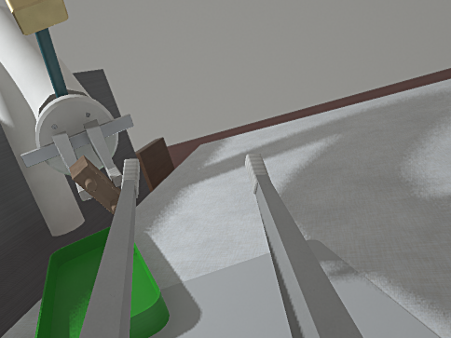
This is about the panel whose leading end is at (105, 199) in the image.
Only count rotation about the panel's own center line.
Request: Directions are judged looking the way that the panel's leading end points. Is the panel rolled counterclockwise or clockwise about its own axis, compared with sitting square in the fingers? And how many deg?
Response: clockwise, 23.0 degrees
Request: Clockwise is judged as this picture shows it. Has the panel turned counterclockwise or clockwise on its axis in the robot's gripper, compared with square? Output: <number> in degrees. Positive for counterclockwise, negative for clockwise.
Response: 23.0
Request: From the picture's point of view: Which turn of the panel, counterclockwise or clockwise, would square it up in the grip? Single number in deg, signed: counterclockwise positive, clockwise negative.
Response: -23.0
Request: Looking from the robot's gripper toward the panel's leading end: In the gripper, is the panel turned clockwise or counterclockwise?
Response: clockwise
